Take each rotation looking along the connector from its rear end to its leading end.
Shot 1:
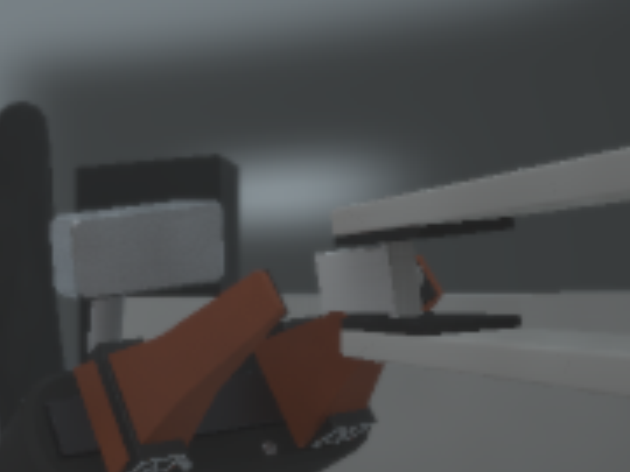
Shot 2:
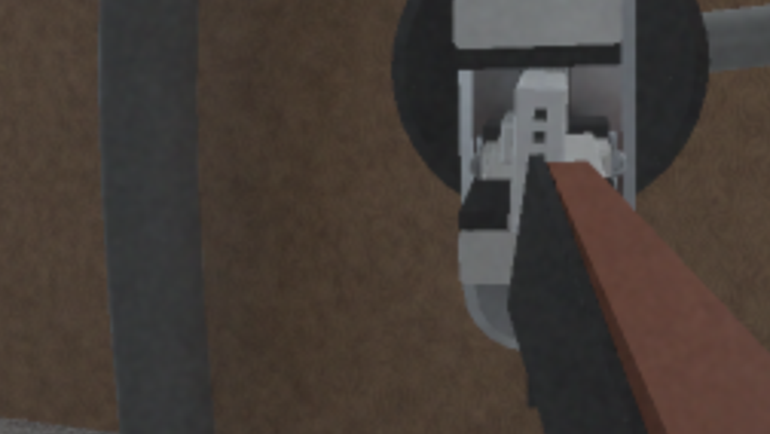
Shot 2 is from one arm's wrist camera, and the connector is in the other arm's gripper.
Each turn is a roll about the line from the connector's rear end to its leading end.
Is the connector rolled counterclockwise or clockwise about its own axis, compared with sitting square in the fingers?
counterclockwise

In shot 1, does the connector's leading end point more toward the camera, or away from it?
away

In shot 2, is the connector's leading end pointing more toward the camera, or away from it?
toward
